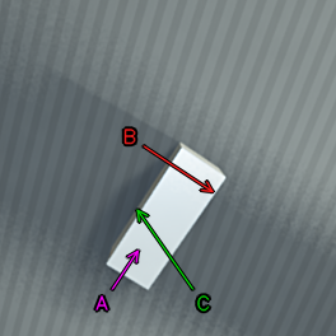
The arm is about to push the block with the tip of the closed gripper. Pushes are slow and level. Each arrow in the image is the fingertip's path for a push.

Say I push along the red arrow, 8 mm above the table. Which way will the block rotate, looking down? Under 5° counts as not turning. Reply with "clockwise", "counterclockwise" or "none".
clockwise
